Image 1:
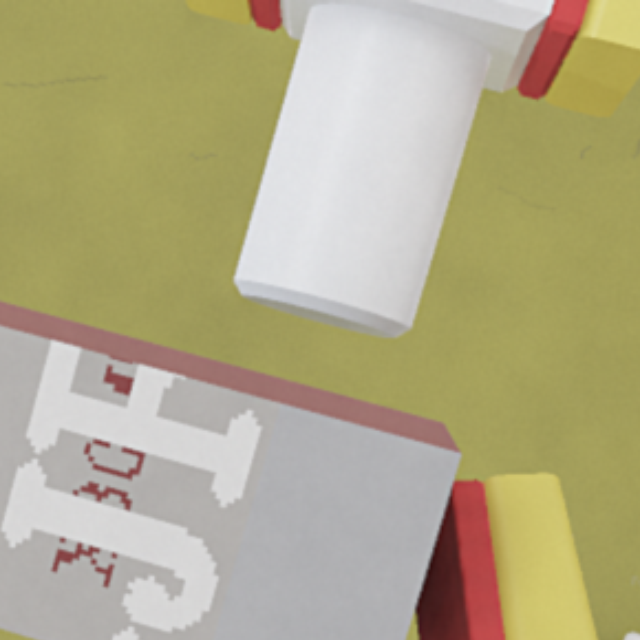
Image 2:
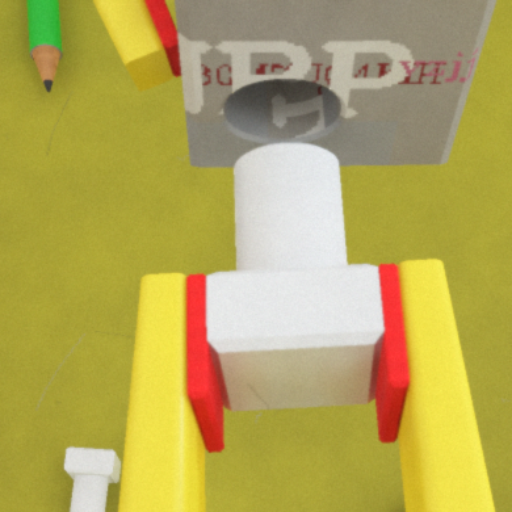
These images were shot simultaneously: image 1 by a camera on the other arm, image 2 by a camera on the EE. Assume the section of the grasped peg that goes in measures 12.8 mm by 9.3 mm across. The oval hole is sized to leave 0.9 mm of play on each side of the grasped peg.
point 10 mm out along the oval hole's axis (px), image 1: [336, 255]
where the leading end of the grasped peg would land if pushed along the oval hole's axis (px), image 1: [294, 399]
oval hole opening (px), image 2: [282, 113]
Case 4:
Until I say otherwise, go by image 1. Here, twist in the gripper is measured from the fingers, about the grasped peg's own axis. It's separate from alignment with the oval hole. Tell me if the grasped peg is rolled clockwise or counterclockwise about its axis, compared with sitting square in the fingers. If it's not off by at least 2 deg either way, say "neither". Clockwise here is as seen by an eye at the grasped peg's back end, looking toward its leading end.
neither
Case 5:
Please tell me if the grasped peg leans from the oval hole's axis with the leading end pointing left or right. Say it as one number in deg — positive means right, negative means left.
0.0
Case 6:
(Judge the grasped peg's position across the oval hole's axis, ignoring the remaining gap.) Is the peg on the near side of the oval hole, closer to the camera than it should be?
No
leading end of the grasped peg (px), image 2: [286, 162]
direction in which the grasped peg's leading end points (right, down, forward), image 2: [-0.05, -0.91, 0.41]
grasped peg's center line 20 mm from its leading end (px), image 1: [401, 29]
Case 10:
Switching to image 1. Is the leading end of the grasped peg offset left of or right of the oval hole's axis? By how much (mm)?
0.0 mm
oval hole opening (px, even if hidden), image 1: [295, 398]
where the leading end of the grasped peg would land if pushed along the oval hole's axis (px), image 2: [283, 123]
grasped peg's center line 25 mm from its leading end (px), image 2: [296, 346]
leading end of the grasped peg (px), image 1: [318, 316]
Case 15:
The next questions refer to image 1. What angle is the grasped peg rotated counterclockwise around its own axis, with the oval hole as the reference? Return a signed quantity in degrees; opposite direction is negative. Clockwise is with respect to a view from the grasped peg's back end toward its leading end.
3.9
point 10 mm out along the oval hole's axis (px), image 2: [286, 180]
